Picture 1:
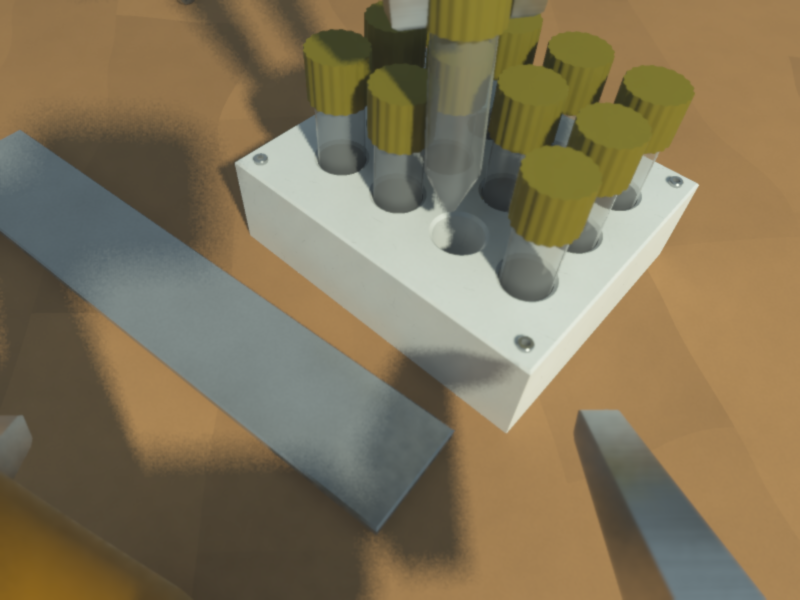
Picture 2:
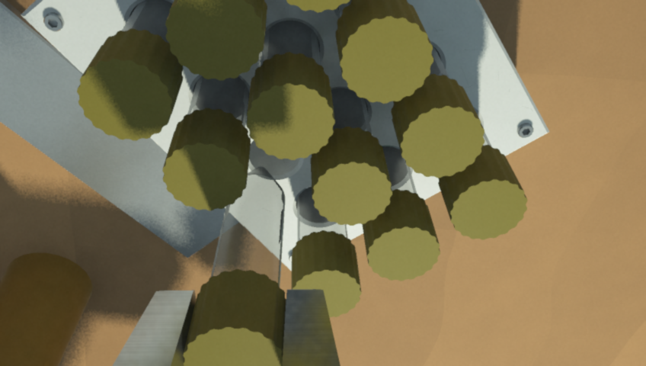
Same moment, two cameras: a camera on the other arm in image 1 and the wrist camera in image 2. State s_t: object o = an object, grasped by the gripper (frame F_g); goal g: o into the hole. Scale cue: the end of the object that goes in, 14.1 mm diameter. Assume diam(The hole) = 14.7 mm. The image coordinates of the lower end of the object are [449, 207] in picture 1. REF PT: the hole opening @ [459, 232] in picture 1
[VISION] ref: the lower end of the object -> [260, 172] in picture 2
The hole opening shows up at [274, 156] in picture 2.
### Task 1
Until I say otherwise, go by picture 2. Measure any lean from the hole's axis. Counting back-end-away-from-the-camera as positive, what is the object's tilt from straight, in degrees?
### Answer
-4 degrees
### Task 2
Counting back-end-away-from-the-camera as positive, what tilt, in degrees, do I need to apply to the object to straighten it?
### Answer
4 degrees
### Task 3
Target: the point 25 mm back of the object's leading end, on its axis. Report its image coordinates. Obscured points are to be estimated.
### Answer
[252, 228]
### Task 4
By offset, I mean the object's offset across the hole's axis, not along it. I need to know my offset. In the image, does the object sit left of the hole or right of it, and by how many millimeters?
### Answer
Left of it, 4 mm
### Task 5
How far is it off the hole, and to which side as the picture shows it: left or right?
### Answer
4 mm to the left
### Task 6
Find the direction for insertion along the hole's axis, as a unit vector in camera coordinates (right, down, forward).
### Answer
[-0.06, -0.59, 0.80]
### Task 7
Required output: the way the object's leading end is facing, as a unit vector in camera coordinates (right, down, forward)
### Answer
[-0.03, -0.54, 0.84]
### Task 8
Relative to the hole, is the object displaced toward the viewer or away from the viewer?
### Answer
Toward the viewer
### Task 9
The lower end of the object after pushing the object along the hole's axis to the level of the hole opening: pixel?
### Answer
[261, 153]
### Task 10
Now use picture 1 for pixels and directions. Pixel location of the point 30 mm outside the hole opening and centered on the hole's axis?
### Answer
[474, 144]
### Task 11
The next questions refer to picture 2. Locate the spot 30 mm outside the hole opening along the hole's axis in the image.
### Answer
[271, 226]
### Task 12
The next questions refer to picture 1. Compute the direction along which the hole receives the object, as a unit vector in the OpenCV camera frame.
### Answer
[-0.04, 0.60, 0.80]
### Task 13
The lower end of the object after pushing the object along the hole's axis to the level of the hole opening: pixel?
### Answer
[446, 231]
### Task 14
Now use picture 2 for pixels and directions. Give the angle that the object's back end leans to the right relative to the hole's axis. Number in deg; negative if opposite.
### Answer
-2
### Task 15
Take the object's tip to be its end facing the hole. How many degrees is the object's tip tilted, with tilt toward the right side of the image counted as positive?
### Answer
2°
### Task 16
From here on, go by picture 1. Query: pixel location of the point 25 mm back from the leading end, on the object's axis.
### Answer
[456, 124]
